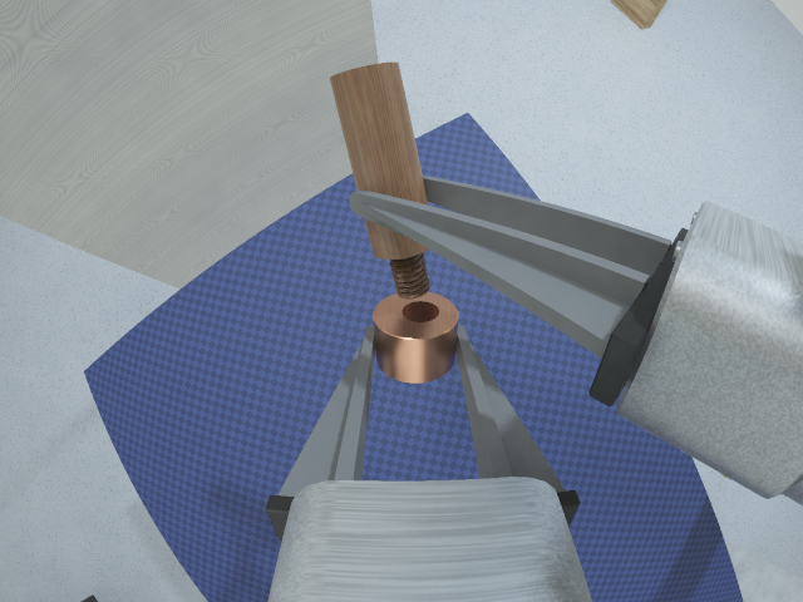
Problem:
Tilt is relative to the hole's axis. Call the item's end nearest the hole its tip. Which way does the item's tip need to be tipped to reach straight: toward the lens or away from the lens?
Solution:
Away from the lens, by 4°.

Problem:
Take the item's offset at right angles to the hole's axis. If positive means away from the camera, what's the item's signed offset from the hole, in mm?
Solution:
+4 mm

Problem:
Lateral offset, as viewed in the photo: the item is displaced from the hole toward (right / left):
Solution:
Left

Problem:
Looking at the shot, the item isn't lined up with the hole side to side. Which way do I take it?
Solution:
Right

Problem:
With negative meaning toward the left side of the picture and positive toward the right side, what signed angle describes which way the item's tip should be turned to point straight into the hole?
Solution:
-11°

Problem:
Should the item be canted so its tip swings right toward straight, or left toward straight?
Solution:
Left
